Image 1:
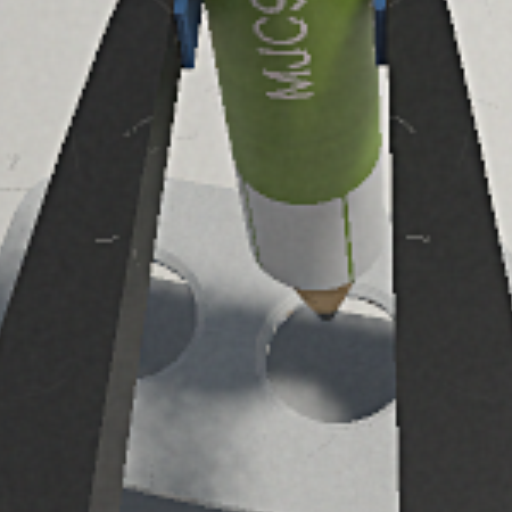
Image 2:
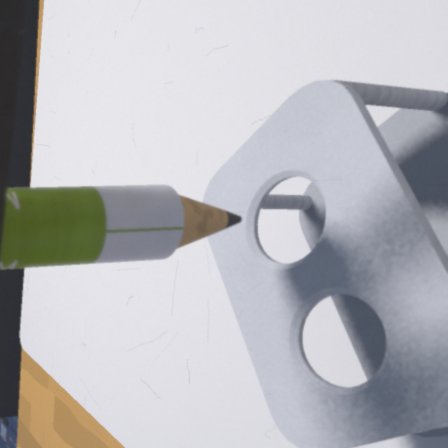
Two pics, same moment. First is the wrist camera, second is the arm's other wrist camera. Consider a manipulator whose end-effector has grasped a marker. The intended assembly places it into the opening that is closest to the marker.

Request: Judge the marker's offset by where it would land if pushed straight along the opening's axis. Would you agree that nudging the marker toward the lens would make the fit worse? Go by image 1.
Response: Yes
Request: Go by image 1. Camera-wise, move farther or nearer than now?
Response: Farther
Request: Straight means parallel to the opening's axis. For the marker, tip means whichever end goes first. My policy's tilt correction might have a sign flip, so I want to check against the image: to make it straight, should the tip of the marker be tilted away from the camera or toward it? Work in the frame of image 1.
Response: The tip should be tilted away from the camera.
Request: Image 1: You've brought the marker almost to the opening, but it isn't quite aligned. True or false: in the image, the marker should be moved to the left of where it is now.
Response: False
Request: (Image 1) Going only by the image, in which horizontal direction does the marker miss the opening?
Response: Leftward
